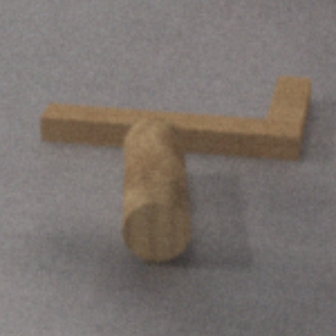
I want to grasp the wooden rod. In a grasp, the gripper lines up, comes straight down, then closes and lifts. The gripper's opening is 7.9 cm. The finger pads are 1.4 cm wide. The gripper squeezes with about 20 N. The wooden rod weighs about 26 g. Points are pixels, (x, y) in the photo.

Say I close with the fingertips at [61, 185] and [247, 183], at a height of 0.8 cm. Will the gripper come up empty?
No.
